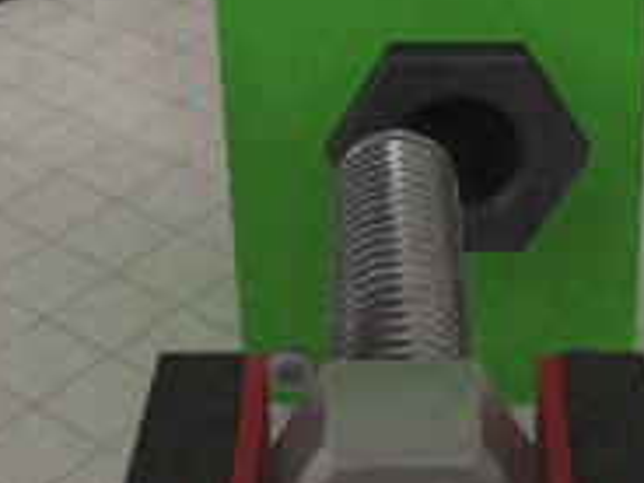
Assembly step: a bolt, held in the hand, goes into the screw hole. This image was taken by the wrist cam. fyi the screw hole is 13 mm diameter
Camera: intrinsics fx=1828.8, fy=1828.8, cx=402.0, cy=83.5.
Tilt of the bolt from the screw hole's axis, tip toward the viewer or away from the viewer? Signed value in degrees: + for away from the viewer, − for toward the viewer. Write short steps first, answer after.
If it were straight, the bolt would be seen about 33° from end-on
It's seen about 30° from end-on
Its tail end leans 33 - 30 = 3° toward the viewer, so its tip points away from the viewer
Answer: 3

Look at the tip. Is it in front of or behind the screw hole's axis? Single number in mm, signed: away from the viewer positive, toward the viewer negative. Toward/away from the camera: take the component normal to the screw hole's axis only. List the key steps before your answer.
Tip at (396, 181), screw hole at (457, 159)
Gap along the axis ≈ 8.4 mm
Pushed straight in, it lands at (399, 136)
Its miss has a component of 20.9 px toward the viewer
Scale that way ≈ 8.47 px/mm
Offset = 20.9 / 8.47 = 2.5 mm
Answer: -2.5

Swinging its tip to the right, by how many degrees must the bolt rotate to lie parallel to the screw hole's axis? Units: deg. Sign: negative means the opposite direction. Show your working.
Tip at (396, 181)
30 mm back along its center line: (399, 363)
If it were straight, that would be at (382, 378)
The difference has a component of 16.6 px to the right
At about 12.22 px/mm, that's 16.6 / 12.22 = 1.4 mm
Its tail end leans asin(1.4 / 30) = 3° that way, so its tip points to the left
Answer: 3
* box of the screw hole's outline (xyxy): [393, 104, 521, 213]
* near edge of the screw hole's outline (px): (459, 104)
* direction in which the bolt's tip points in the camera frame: [-0.01, -0.45, 0.89]
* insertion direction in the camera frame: [0.03, -0.49, 0.87]
